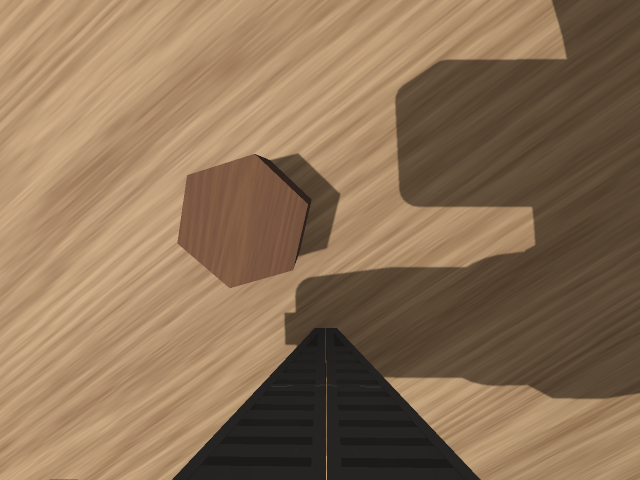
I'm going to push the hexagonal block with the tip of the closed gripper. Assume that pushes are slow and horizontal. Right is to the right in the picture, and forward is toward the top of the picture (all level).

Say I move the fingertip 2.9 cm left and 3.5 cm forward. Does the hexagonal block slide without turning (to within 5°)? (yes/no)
no
